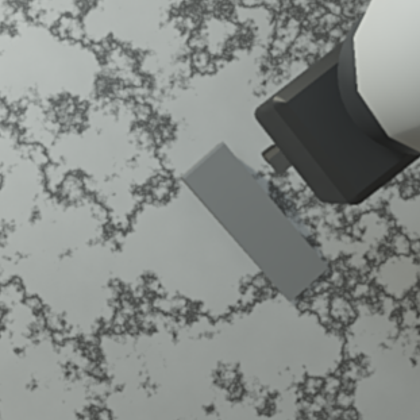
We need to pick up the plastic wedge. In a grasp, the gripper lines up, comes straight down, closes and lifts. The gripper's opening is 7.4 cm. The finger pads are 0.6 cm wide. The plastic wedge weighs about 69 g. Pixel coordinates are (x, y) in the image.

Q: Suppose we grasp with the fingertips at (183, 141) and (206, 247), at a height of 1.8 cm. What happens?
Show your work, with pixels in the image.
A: Way in: clear.
The fingers overlap it by 1.6 cm from their tips.
They only catch its edge, so the first finger pushes it aside.
Answer: A finger catches its edge, and pushes it aside.
